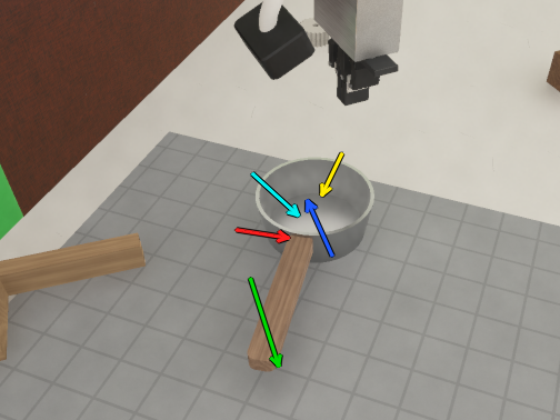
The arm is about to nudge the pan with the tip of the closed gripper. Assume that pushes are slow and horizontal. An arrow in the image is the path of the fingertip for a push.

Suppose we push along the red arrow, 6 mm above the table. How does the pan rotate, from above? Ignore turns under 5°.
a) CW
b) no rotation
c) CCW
c
